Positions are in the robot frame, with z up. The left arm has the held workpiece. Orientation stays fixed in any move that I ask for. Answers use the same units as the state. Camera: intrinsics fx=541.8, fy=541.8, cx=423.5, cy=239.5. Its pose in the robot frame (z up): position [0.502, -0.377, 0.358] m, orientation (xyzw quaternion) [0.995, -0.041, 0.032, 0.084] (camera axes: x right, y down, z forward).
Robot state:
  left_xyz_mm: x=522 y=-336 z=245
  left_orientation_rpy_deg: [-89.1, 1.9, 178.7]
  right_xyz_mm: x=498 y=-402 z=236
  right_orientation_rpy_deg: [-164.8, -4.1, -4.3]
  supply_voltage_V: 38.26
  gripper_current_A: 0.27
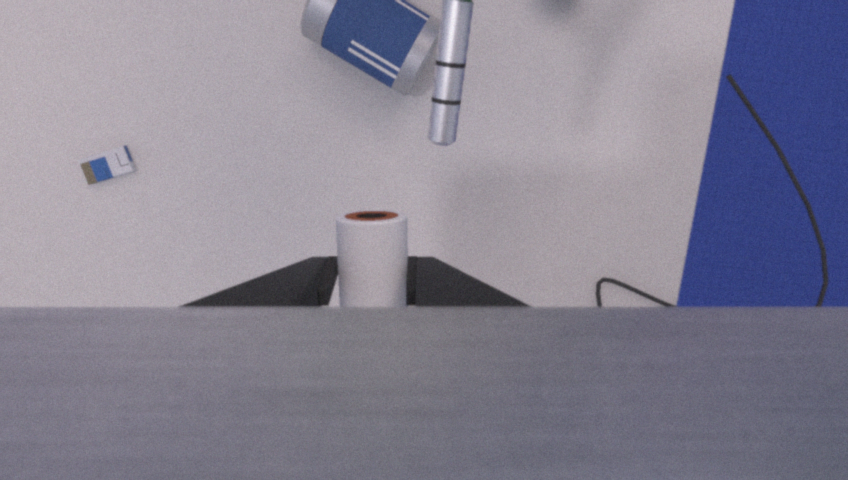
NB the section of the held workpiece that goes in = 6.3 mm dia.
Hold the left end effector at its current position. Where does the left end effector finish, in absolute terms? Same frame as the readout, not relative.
x=522 y=-336 z=245
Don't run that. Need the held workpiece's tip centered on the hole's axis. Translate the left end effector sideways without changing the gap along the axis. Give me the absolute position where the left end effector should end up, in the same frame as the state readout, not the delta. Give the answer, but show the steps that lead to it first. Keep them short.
Now at x=522 y=-336 z=245
Move by x=-16 y=1 z=3
x: 522 - 16 = 506
y: -336 + 1 = -335
z: 245 + 3 = 248
So: x=506 y=-335 z=248
